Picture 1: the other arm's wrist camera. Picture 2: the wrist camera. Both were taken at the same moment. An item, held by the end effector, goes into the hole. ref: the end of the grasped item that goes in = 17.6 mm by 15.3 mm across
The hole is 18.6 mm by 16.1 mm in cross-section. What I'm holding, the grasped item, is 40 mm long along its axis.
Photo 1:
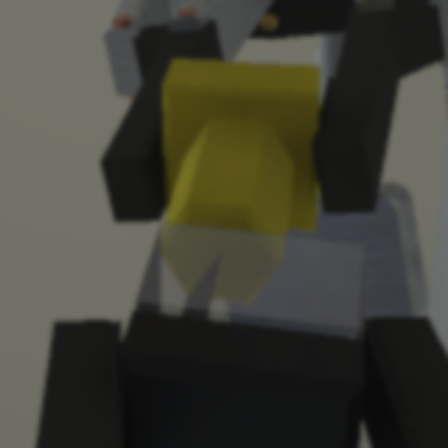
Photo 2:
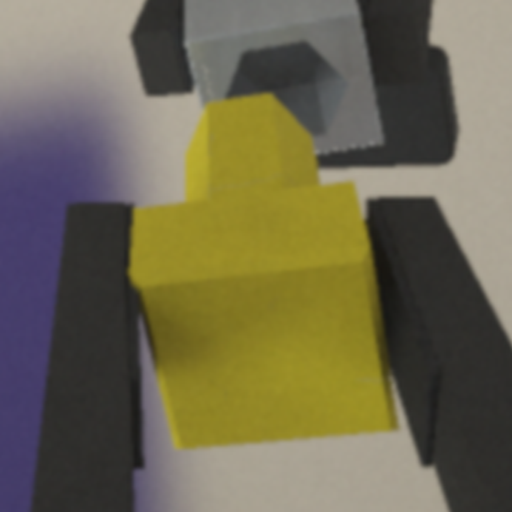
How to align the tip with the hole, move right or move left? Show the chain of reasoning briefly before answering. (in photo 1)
Tip at [218, 257], hole at [257, 307]
Gap along the axis ≈ 8.8 mm
Pushed straight in, it lands at [209, 295]
Its miss has a component of 49.6 px left
Scale that way ≈ 7.89 px/mm
Offset = 49.6 / 7.89 = 6.3 mm
So: Right
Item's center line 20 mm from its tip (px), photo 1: [233, 184]
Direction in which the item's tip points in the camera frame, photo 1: [-0.23, 0.31, -0.92]
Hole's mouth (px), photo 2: [285, 93]
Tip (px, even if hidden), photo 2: [247, 140]
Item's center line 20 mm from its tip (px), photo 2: [256, 233]
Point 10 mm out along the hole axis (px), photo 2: [291, 132]
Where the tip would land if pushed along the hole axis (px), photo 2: [244, 106]
